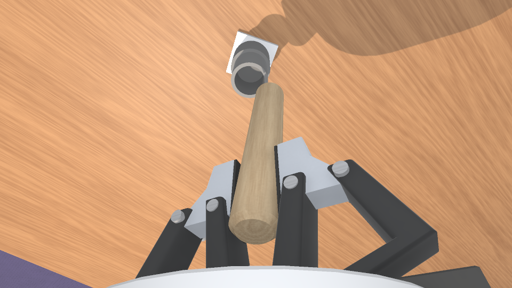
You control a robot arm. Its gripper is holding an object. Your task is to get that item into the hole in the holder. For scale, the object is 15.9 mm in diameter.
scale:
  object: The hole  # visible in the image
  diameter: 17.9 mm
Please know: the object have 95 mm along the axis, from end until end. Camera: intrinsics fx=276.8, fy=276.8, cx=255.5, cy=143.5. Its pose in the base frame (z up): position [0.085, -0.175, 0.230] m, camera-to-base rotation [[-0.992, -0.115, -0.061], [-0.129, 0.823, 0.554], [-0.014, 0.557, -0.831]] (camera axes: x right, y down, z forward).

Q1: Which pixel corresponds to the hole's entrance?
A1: [249, 80]
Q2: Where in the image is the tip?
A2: [269, 94]
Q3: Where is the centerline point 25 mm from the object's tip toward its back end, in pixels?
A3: [267, 115]
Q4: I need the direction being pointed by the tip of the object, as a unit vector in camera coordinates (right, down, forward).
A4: [0.09, -0.57, 0.81]
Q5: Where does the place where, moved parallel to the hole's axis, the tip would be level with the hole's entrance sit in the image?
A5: [269, 88]
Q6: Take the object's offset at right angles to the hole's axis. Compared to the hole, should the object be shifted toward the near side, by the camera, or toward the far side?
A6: Toward the near side, 4 mm.
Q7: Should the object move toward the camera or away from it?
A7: toward
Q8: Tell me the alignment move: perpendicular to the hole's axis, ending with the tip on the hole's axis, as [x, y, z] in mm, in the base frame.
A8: [12.4, -2.8, 0.0]
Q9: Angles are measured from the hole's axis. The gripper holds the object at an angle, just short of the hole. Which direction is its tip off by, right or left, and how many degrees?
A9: Right, 4 degrees
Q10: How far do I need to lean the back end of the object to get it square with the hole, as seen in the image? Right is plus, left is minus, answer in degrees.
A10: 4°
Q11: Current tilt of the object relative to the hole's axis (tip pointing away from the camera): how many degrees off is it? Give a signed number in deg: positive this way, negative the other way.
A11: -1
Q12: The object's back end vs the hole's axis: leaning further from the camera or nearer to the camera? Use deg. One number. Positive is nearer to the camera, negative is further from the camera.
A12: -1
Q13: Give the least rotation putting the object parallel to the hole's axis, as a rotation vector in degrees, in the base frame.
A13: [2, -4, 0]
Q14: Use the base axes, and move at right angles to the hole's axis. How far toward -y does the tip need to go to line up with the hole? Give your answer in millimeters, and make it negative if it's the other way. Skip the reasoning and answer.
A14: 3
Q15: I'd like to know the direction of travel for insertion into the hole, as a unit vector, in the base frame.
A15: [0.00, 0.00, -1.00]
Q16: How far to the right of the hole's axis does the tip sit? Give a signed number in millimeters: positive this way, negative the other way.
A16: 12
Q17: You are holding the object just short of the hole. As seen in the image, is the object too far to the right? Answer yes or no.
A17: Yes
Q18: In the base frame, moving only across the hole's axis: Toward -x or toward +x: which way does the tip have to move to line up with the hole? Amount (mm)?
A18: 12 mm +x
